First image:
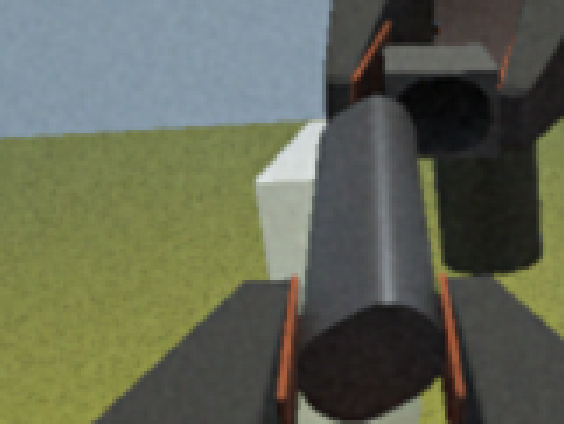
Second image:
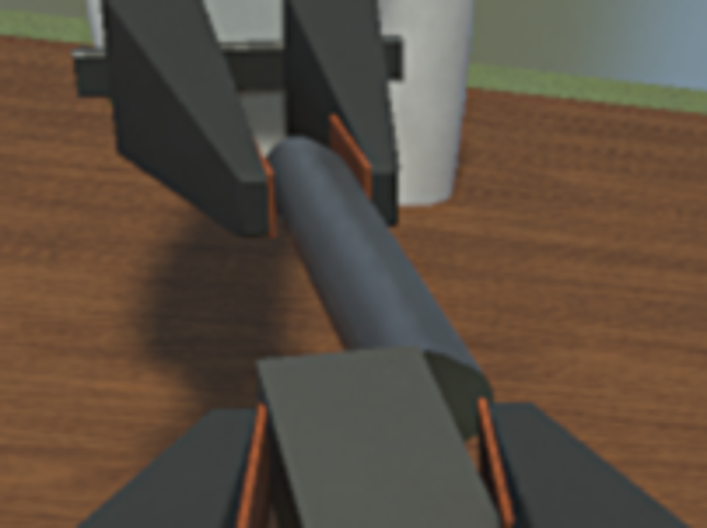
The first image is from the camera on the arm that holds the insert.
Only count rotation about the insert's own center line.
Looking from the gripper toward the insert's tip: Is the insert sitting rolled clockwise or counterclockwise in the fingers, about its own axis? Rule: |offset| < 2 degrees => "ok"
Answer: counterclockwise
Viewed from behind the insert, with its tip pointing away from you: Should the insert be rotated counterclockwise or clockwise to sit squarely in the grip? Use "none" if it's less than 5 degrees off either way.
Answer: clockwise
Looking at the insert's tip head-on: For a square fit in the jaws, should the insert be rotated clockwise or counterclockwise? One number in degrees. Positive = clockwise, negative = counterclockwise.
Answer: -30.7
